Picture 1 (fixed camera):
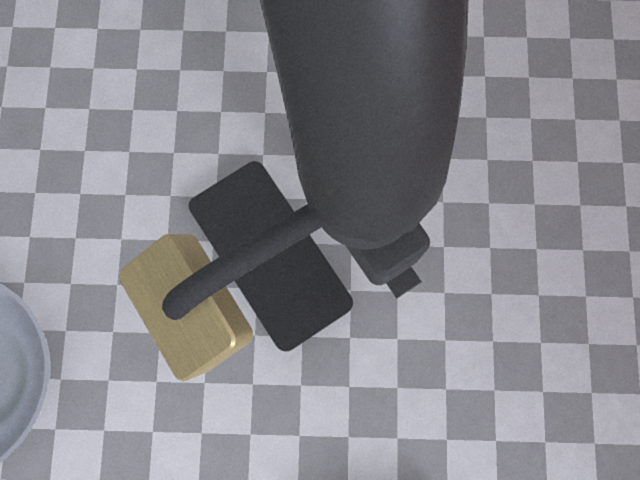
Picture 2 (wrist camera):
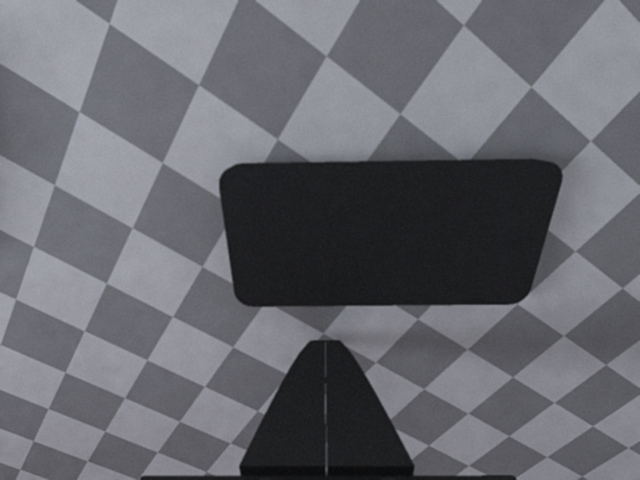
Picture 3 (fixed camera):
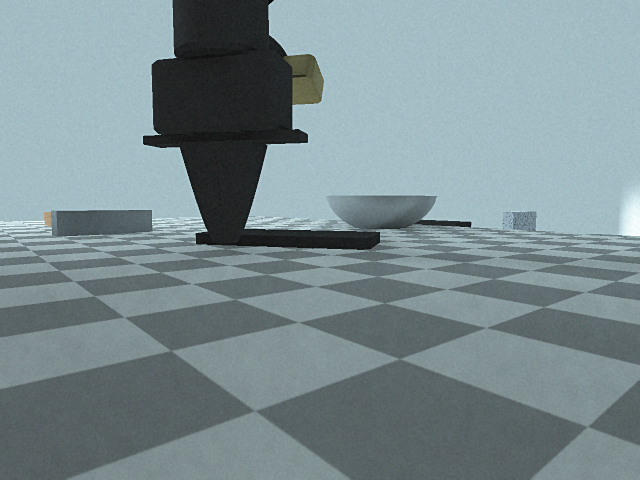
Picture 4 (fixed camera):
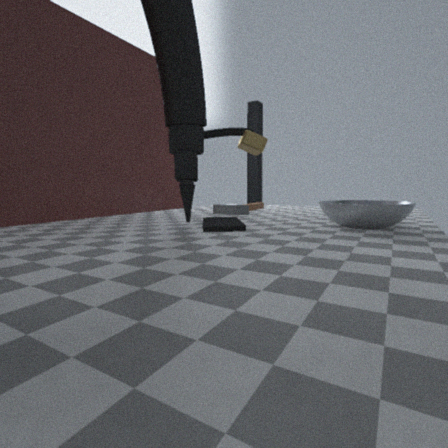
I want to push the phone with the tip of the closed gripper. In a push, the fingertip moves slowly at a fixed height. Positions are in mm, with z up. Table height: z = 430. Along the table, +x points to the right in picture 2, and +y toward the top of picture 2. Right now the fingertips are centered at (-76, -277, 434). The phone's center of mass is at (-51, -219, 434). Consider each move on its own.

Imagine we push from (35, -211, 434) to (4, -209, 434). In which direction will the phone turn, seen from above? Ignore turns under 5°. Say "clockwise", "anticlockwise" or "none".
none

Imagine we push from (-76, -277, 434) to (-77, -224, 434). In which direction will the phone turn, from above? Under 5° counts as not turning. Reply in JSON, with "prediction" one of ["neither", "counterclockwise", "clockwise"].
{"prediction": "clockwise"}

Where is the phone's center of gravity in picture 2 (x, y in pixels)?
(383, 238)

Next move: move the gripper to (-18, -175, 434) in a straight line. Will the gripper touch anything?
Yes.

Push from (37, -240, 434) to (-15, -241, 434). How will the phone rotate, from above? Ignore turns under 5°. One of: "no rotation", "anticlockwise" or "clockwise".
clockwise

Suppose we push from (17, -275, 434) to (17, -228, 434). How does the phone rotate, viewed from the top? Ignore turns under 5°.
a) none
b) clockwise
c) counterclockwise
c

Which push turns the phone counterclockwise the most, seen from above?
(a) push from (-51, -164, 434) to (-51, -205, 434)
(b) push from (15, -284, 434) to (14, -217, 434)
(b)

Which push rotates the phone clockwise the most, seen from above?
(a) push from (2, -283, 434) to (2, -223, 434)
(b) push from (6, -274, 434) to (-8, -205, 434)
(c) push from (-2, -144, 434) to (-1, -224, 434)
(c)

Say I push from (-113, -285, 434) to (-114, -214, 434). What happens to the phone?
It slides, and turns clockwise by about 25° (seen from above).

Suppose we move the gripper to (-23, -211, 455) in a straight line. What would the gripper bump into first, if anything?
Nothing
